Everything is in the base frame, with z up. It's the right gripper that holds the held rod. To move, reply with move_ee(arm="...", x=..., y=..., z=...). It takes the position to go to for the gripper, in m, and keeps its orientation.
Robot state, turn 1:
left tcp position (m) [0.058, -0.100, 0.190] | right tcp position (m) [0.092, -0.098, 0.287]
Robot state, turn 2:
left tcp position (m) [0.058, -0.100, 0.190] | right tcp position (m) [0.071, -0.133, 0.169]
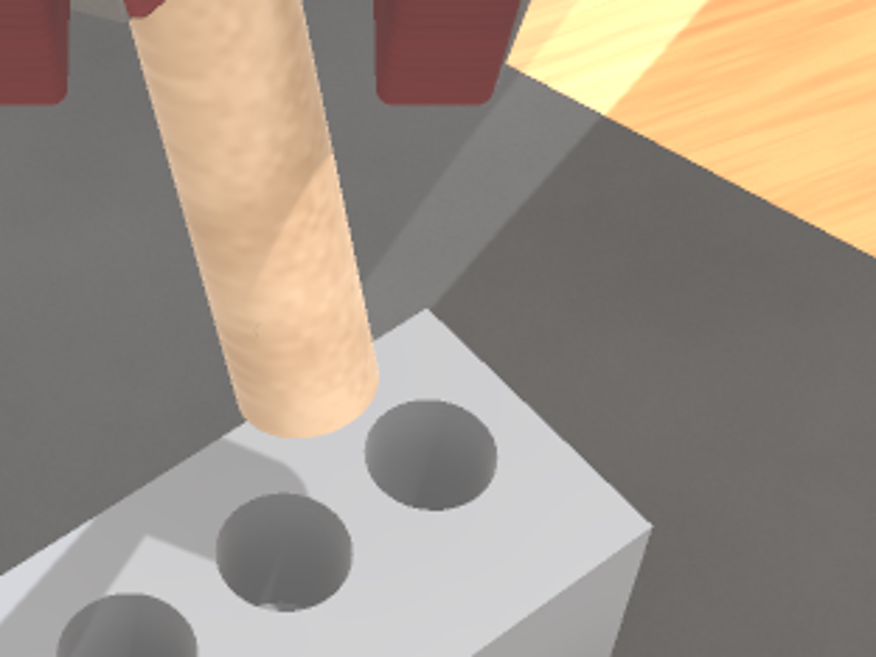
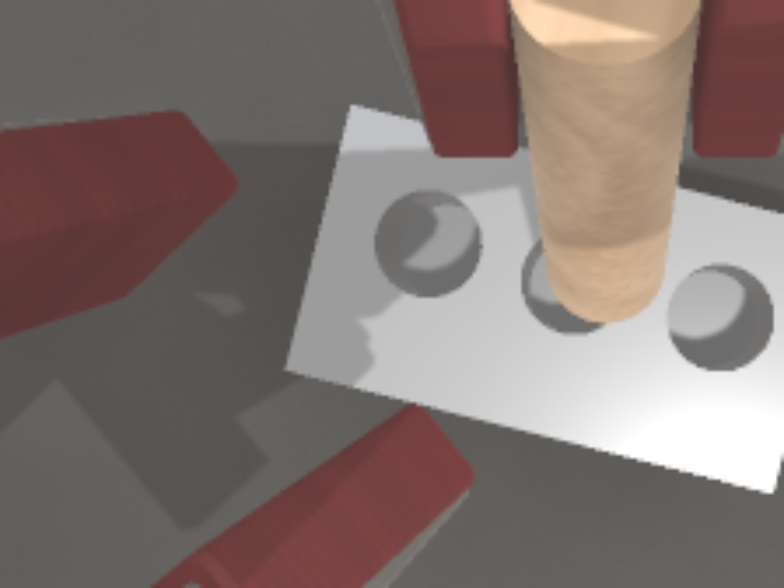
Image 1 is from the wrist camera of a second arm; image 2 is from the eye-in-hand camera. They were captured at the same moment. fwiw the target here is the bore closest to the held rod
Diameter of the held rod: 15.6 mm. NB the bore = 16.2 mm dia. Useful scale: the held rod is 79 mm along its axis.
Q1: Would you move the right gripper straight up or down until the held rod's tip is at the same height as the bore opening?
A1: move_ee(arm="right", x=0.071, y=-0.133, z=0.141)

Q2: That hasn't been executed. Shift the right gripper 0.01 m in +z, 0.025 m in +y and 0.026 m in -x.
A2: move_ee(arm="right", x=0.045, y=-0.108, z=0.179)
